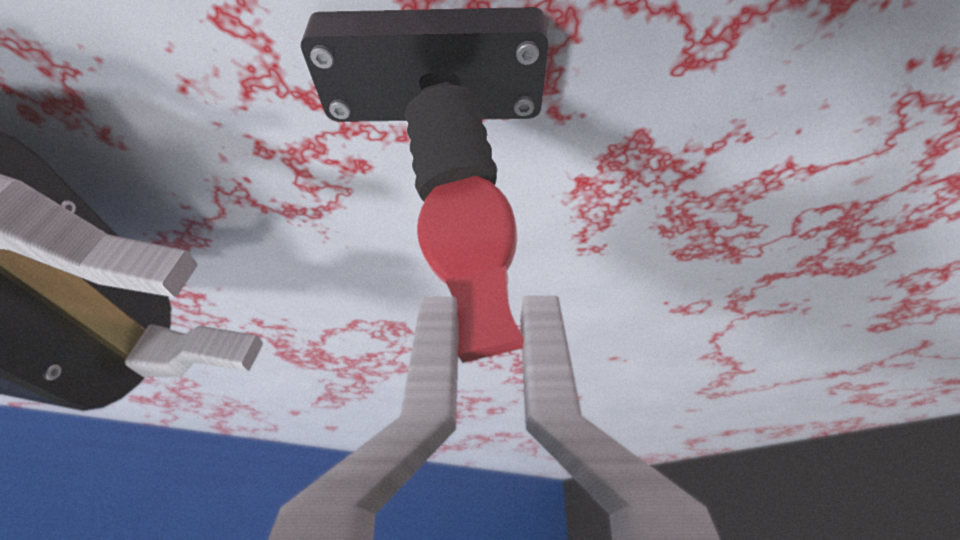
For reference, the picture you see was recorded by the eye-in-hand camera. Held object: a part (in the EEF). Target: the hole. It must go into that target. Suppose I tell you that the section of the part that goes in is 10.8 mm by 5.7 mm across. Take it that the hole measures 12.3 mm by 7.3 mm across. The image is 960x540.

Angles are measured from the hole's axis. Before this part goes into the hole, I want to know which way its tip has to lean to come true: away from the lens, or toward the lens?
Toward the lens
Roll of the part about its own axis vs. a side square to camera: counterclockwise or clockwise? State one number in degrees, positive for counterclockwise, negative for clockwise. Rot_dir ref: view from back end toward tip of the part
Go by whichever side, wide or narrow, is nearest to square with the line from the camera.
+4
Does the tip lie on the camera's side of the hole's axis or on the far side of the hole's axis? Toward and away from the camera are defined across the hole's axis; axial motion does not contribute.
camera's side
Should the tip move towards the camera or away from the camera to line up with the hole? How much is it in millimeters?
away, 2 mm
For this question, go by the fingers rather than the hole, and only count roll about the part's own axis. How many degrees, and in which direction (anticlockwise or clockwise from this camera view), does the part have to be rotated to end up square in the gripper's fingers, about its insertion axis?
9°, clockwise
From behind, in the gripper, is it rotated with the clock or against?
against
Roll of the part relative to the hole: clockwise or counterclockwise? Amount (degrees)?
counterclockwise, 9°
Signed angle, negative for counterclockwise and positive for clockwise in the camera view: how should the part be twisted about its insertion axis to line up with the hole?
9°
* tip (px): (438, 92)
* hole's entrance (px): (439, 83)
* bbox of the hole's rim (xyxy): [418, 72, 460, 94]
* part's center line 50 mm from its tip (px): (467, 230)
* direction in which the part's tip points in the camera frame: [-0.18, -0.82, 0.54]
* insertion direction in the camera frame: [0.00, -0.85, 0.53]
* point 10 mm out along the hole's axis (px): (438, 106)
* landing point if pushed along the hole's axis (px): (439, 78)
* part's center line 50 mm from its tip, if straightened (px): (427, 236)
